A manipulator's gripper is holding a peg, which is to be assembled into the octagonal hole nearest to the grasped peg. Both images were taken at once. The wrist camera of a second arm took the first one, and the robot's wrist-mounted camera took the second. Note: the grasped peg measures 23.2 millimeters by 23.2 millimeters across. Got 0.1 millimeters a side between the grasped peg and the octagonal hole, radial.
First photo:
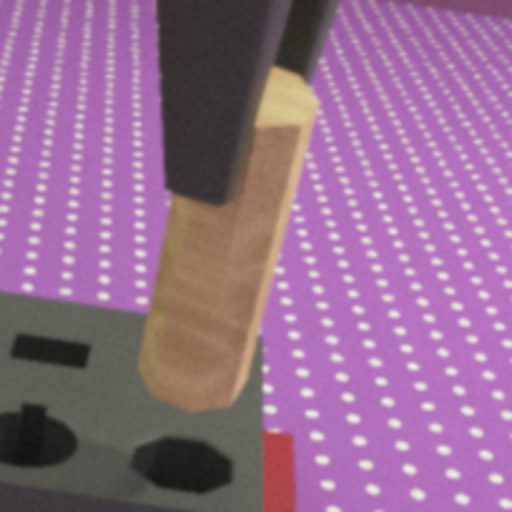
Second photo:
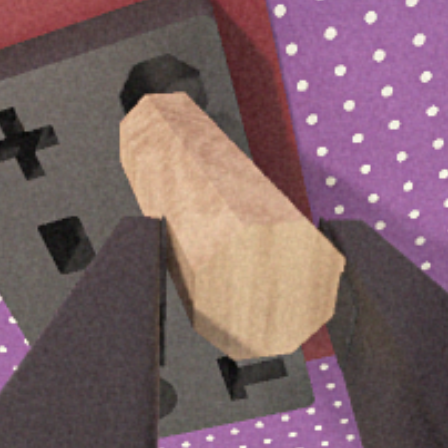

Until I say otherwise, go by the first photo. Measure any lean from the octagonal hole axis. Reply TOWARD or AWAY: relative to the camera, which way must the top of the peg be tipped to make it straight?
AWAY
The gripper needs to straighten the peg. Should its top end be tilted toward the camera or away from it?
away
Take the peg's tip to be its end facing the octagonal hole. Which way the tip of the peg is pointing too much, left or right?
It points too much to the left.
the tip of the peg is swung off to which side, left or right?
left
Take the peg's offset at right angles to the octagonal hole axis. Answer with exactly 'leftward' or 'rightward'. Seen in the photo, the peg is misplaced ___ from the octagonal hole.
leftward
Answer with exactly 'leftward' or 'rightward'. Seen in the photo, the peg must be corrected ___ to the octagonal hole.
rightward
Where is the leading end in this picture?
(191, 374)
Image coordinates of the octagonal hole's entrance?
(182, 462)
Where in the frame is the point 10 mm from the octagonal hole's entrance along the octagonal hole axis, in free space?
(189, 426)
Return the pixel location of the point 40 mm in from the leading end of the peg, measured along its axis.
(223, 235)
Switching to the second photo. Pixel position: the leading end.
(165, 139)
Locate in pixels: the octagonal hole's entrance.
(164, 100)
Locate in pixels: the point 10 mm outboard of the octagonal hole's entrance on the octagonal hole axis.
(163, 113)
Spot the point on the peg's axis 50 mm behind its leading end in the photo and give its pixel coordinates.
(220, 222)
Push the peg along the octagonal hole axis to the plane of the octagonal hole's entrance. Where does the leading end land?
(165, 105)
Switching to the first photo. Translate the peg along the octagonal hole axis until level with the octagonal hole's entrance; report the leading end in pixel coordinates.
(176, 461)
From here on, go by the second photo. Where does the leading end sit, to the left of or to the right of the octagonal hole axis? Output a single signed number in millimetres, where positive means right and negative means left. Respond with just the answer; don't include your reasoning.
0.4
